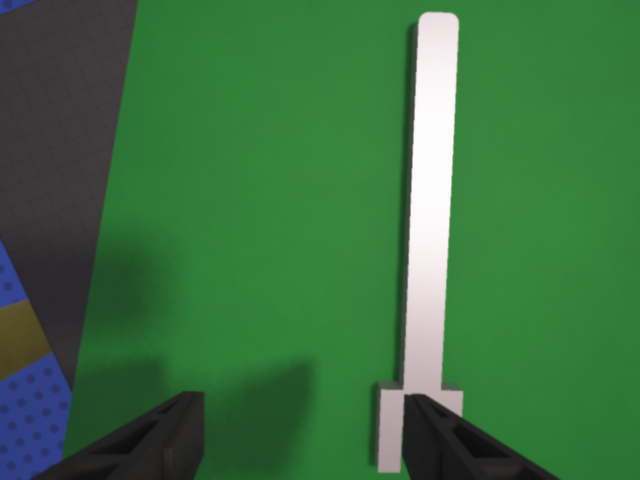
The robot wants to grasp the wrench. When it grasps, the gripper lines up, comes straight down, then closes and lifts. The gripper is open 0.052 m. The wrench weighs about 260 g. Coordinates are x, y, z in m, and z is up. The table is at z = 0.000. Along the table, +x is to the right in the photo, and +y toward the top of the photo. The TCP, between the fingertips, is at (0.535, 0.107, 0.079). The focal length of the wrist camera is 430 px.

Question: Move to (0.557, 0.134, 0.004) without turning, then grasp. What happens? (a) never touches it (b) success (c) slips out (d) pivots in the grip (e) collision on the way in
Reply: e

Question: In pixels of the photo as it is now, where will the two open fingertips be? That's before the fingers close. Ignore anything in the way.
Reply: (295, 273) and (415, 276)
